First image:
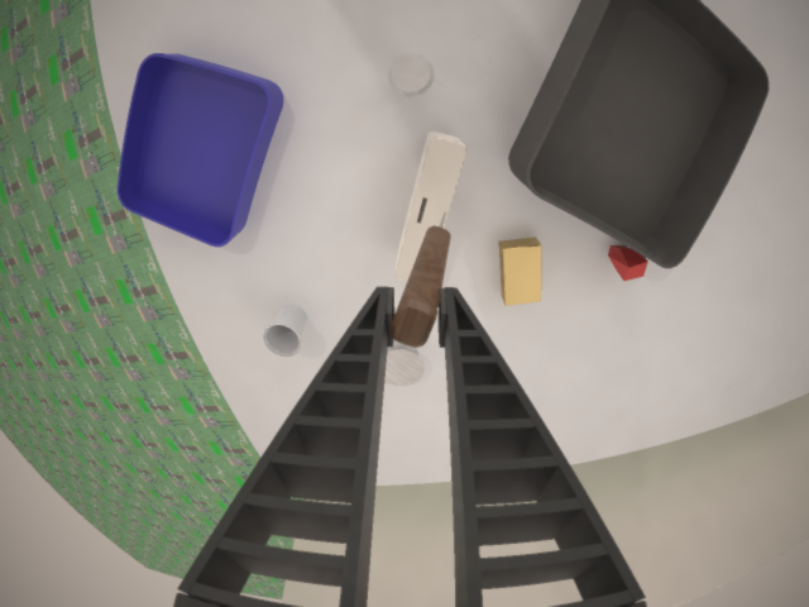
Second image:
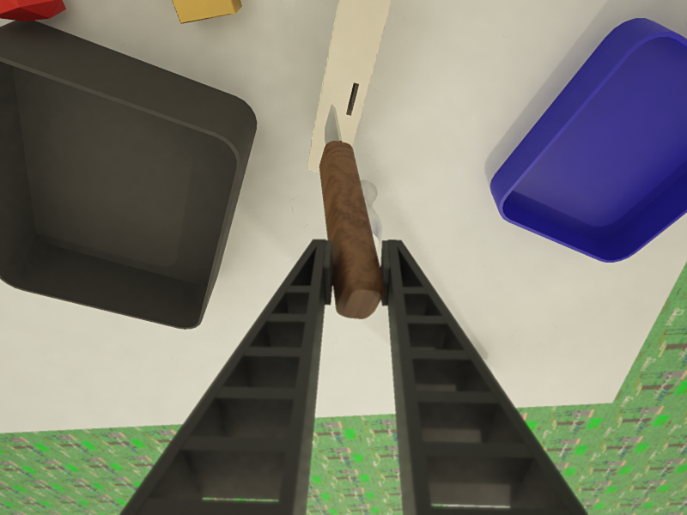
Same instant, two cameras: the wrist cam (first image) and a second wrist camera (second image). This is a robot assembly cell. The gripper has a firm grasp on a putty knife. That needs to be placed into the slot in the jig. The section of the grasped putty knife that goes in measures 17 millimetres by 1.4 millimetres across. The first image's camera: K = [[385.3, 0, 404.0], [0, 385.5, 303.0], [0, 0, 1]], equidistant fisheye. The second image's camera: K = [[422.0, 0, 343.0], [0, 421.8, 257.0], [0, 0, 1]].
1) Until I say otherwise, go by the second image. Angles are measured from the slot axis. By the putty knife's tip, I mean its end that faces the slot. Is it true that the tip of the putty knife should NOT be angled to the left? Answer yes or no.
yes

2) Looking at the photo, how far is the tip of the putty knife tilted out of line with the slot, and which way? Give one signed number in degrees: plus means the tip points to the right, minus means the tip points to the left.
-8°

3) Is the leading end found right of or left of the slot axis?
Left

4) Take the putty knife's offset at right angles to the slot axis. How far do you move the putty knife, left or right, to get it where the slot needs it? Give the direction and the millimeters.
12.2 mm right

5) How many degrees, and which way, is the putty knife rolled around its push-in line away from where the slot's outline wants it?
3° clockwise.

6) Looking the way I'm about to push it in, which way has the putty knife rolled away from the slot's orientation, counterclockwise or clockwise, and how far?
Clockwise, 3°.

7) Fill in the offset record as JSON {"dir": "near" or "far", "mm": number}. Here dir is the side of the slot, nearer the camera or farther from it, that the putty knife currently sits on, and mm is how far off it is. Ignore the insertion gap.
{"dir": "far", "mm": 1.1}

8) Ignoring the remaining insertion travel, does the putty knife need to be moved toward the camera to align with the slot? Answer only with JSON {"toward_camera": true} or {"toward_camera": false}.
{"toward_camera": true}

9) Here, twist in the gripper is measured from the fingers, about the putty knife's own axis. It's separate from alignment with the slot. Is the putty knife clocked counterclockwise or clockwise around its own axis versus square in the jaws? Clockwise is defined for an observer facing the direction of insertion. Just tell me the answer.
Clockwise

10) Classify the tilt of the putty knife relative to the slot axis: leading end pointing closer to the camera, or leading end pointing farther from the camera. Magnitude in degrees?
Closer, 2 deg

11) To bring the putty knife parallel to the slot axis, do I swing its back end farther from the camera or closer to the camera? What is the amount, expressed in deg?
Closer, 2 deg
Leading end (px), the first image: (441,221)
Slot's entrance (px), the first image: (422,210)
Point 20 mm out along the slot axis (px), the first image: (422,219)
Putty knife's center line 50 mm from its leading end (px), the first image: (434,247)
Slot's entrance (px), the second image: (352,99)
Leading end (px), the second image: (328,116)
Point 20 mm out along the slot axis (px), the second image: (351,114)
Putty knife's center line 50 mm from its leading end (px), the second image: (337,168)
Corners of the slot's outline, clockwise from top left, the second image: (353,82), (359,83), (351,115), (345,114)
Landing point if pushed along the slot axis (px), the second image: (330,99)
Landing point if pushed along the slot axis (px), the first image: (439,211)
